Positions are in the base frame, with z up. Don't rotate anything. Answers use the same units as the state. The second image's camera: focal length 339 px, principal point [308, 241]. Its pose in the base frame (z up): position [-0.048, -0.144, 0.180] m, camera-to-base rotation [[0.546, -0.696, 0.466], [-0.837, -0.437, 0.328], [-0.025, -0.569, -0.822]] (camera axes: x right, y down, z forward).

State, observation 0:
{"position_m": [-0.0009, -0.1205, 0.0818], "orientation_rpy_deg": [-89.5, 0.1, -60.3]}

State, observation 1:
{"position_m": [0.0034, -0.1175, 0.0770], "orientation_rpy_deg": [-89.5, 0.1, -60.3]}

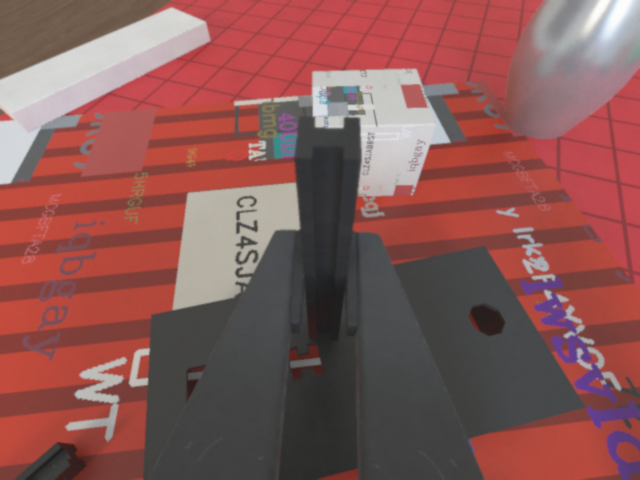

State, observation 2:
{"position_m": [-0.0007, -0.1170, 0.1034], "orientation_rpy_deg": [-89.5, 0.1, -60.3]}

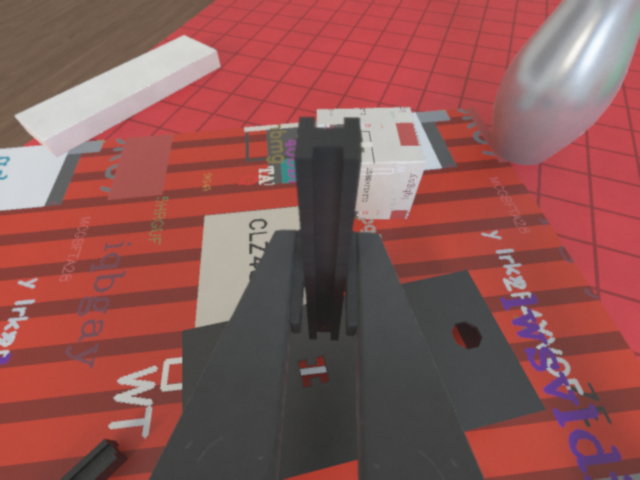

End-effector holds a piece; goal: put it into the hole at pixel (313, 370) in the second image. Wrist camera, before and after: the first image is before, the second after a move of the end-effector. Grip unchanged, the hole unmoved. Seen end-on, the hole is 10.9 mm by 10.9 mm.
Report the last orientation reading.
[-89.5, 0.1, -60.3]
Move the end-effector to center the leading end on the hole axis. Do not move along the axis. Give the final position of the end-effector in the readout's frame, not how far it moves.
[-0.0104, -0.1180, 0.1034]
